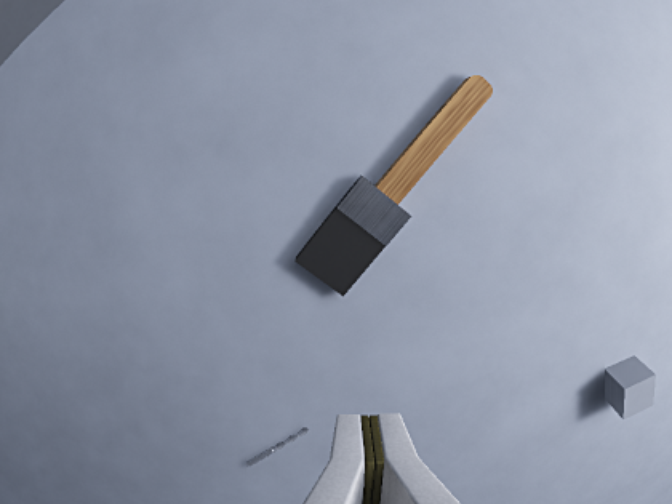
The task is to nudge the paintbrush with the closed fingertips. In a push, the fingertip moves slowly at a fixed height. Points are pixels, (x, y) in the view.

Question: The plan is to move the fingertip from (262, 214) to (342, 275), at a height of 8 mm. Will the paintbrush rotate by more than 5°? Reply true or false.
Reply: true
